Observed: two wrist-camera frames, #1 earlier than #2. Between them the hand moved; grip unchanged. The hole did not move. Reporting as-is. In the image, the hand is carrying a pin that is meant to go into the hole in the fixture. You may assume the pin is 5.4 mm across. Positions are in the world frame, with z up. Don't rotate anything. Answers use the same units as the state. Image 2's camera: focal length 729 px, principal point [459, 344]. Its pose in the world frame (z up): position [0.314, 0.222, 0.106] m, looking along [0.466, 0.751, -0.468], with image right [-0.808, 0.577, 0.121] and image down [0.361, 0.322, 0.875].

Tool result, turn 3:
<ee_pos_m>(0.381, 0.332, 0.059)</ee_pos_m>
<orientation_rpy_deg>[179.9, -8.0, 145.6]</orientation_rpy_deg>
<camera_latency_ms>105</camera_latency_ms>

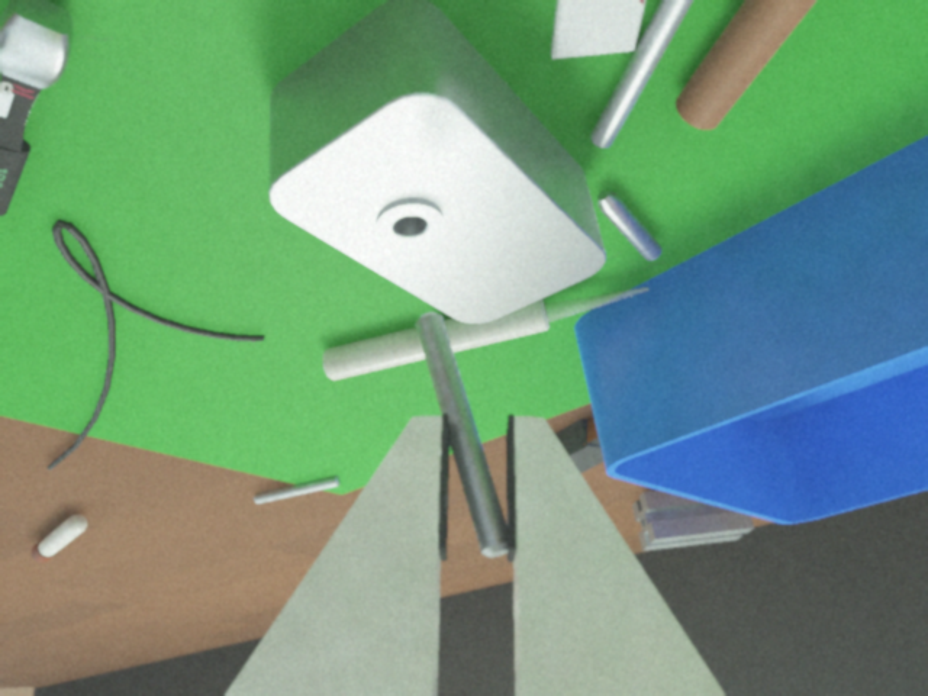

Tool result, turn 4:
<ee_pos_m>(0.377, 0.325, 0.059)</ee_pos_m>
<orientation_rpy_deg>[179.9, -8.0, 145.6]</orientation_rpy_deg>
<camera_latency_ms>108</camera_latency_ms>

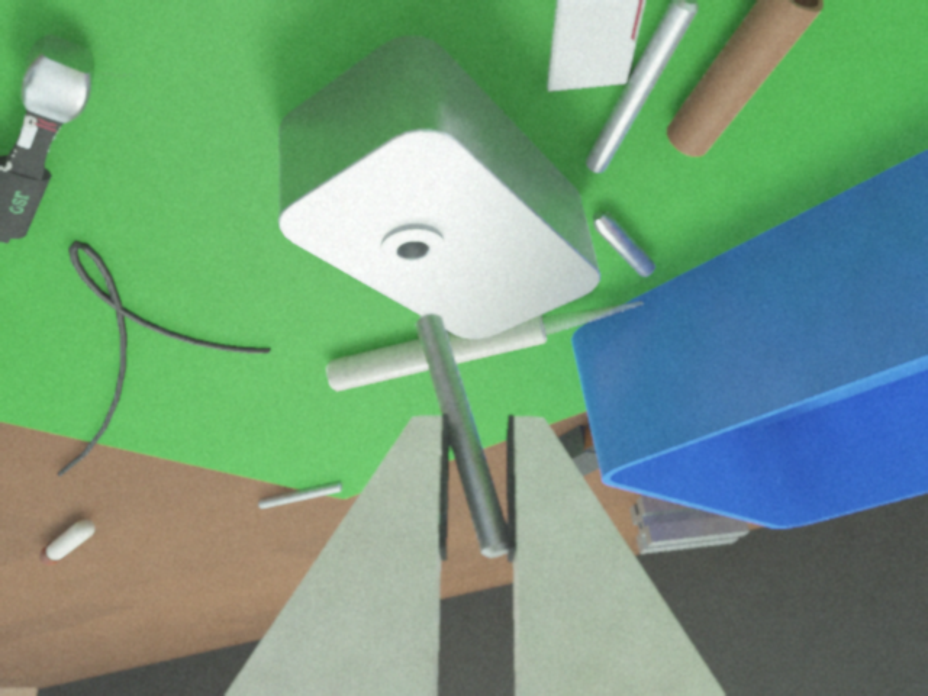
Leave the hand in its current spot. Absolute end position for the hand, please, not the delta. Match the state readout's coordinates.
(0.377, 0.325, 0.059)

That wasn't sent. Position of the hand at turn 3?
(0.381, 0.332, 0.059)
